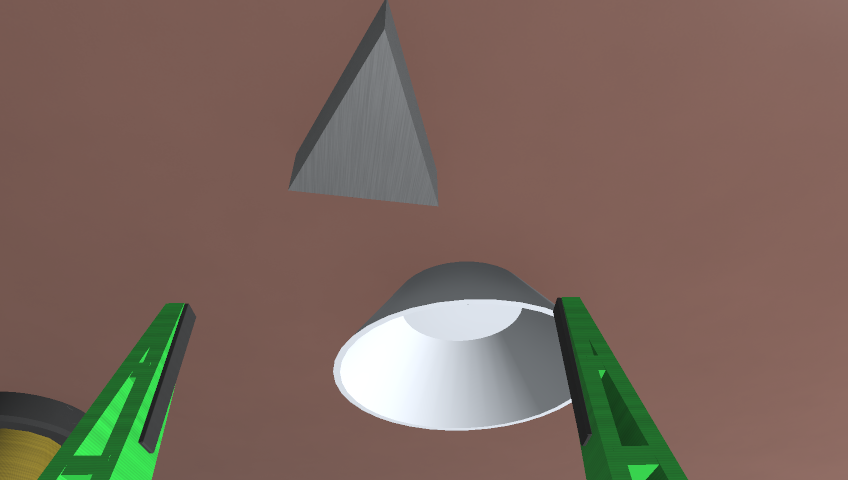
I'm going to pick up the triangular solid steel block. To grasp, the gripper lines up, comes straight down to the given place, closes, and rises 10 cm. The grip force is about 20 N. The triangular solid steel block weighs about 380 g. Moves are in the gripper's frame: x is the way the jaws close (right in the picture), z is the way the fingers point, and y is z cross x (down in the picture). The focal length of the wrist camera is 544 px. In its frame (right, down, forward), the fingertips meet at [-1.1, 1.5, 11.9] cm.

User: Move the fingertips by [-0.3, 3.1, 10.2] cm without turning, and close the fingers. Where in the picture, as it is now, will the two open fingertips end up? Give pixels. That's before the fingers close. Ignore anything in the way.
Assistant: [281, 135] and [486, 133]

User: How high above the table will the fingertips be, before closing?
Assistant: 1.1 cm

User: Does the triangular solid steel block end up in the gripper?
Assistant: Yes.

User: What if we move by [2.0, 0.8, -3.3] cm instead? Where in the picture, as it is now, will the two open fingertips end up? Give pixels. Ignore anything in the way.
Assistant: [269, 475] and [683, 468]

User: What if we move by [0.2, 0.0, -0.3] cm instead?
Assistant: [200, 320] and [567, 314]

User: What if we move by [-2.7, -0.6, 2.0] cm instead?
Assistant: [93, 224] and [430, 219]

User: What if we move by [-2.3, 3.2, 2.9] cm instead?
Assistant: [175, 291] and [440, 287]

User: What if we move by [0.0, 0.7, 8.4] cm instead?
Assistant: [267, 109] and [506, 106]

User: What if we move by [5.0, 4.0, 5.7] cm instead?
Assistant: [420, 234] and [650, 231]
